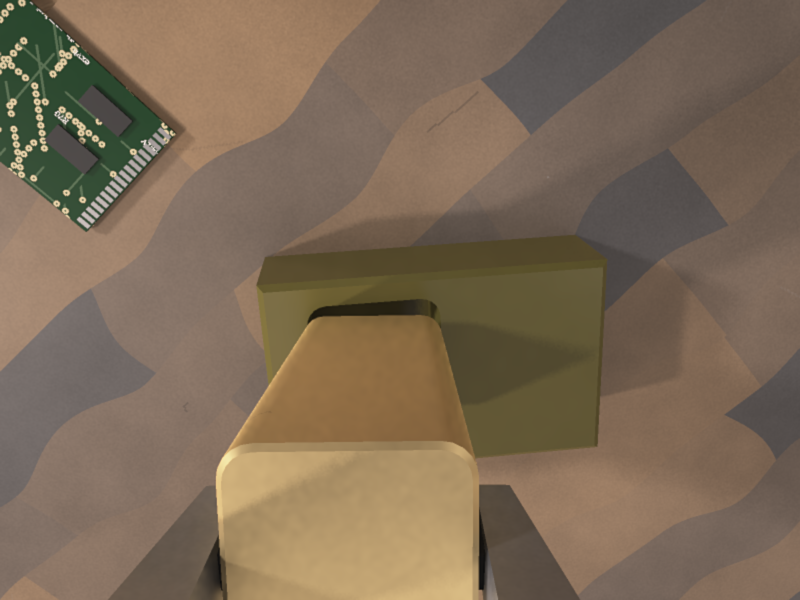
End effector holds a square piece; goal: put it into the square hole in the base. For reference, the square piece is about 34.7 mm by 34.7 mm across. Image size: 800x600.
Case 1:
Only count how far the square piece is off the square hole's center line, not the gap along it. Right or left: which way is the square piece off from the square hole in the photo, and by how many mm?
Left, 1.4 mm
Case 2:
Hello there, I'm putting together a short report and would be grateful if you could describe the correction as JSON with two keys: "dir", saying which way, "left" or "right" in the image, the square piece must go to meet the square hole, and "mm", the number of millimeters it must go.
{"dir": "right", "mm": 1.4}
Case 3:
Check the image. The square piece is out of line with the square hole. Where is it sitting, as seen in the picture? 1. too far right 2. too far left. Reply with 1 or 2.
2
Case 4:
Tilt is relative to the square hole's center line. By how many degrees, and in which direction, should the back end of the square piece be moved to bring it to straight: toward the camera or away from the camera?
11°, away from the camera
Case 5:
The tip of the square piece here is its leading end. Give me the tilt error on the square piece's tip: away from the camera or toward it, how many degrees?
Away from the camera, 11°
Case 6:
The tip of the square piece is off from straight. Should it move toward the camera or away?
toward
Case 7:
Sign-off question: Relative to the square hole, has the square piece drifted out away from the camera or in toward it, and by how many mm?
Out away from the camera, 0.8 mm
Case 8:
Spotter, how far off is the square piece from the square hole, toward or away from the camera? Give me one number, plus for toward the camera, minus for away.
-0.8 mm
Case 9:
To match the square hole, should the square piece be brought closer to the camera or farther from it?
Closer
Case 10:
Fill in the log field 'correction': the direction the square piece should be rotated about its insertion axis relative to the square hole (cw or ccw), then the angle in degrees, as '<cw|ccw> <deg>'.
ccw 2
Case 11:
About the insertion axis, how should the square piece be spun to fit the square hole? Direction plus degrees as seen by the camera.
CCW 2°
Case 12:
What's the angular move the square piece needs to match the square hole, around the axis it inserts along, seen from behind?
2 degrees counterclockwise
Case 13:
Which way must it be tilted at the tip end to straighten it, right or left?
left
